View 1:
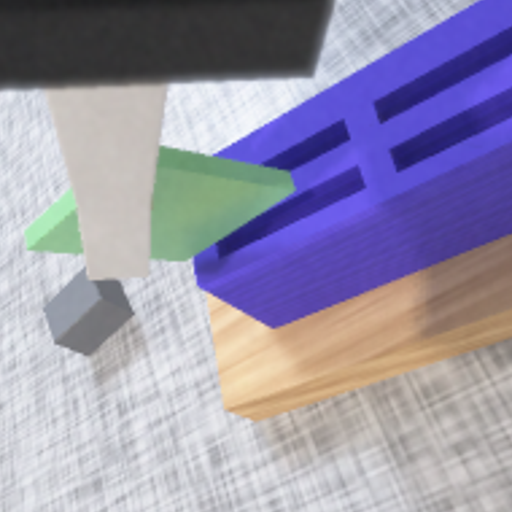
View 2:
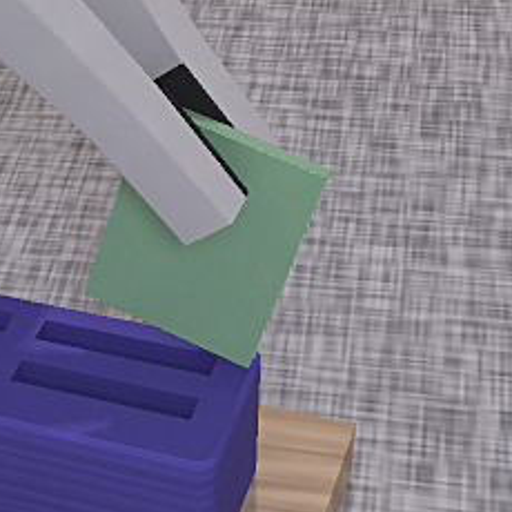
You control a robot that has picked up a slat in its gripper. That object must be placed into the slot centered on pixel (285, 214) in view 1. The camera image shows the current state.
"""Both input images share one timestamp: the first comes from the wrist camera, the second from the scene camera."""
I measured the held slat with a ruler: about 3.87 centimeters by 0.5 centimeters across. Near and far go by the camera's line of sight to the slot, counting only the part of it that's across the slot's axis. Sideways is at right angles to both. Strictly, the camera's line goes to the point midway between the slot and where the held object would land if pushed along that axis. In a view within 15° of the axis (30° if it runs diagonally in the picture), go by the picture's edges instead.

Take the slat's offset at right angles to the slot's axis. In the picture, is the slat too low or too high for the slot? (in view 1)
It's too low in the picture.
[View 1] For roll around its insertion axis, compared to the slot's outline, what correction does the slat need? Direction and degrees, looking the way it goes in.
Counterclockwise 2°
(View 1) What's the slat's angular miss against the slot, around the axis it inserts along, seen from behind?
2 degrees clockwise
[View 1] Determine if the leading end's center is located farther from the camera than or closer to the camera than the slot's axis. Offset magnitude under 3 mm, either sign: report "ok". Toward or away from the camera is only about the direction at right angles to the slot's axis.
farther
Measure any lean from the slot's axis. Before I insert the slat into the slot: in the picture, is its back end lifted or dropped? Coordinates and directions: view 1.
Dropped
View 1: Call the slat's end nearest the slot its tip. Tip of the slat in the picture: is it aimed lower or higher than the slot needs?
higher
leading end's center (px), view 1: (234, 220)
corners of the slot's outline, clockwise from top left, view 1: (214, 236), (358, 164), (365, 188), (218, 259)
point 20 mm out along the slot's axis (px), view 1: (240, 178)
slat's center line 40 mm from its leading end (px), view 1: (100, 202)
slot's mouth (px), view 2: (125, 347)
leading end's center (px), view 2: (168, 326)
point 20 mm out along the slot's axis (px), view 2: (123, 276)
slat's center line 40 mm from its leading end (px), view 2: (227, 166)
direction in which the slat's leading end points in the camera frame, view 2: [-0.24, 0.80, 0.55]
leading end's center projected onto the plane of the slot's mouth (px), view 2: (168, 354)
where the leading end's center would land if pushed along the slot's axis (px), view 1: (251, 232)
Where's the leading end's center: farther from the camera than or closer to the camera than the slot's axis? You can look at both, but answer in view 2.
closer
